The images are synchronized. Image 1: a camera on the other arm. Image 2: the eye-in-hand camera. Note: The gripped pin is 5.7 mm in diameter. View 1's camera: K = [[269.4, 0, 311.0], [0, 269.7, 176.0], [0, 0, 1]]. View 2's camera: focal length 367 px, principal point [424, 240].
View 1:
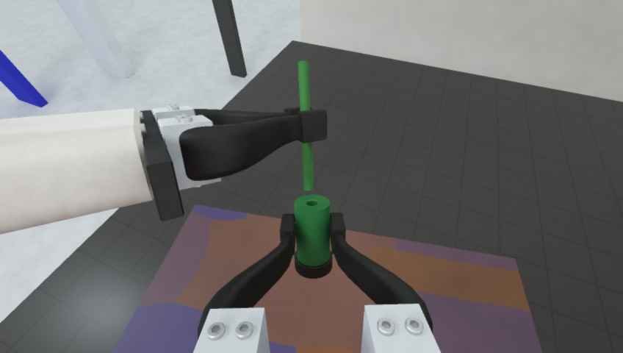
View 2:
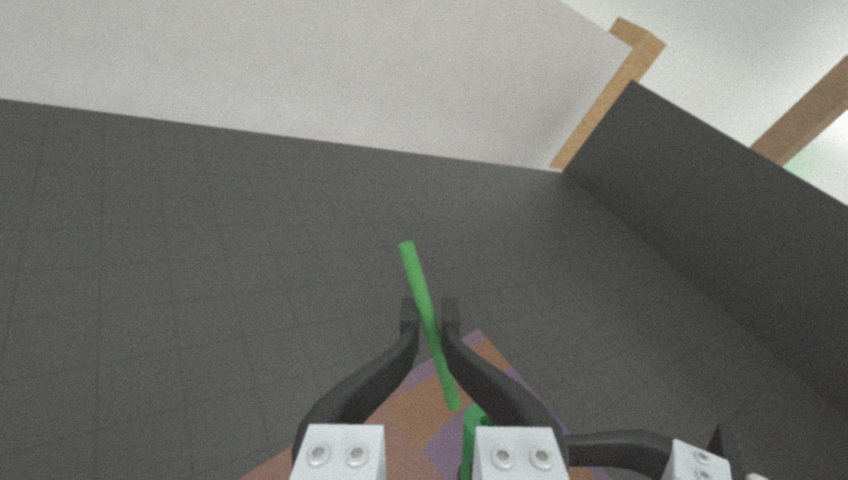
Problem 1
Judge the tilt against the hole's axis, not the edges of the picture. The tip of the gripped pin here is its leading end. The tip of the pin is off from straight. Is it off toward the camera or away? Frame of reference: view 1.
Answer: toward
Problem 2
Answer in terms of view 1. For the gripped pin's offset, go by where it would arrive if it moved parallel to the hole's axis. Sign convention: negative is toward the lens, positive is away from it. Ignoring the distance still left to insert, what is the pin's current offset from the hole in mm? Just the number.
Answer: 13.7
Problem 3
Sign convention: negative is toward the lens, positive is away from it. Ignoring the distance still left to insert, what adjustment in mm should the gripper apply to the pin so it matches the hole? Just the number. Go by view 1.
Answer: -13.7
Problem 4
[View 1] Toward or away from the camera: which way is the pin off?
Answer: Away from the camera
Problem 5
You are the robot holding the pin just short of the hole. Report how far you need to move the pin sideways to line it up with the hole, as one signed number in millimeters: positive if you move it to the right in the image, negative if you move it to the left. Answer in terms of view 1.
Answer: +1.5 mm
